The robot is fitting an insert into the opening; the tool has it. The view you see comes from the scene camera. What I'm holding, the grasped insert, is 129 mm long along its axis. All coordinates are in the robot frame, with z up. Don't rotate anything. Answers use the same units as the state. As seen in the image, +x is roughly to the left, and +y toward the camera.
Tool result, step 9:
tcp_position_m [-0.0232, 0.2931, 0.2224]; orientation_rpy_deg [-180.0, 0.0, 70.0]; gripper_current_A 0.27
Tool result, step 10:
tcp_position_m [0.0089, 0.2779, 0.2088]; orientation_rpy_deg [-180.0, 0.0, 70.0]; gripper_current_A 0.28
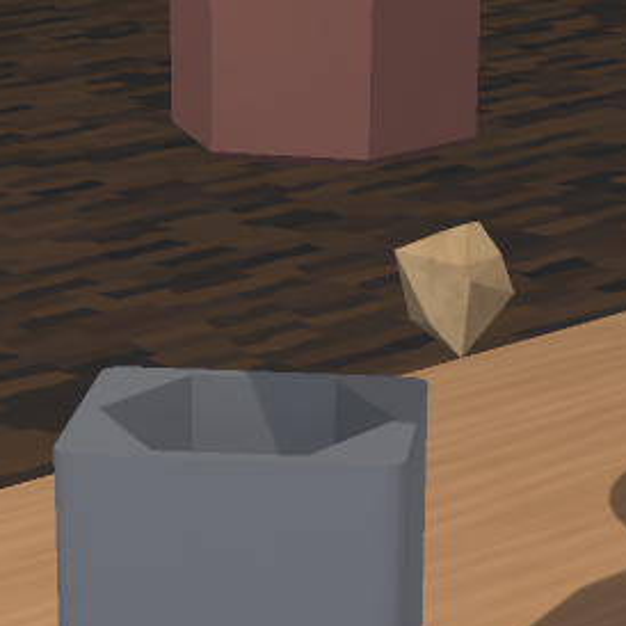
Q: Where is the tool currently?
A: [0.0089, 0.2779, 0.2088]
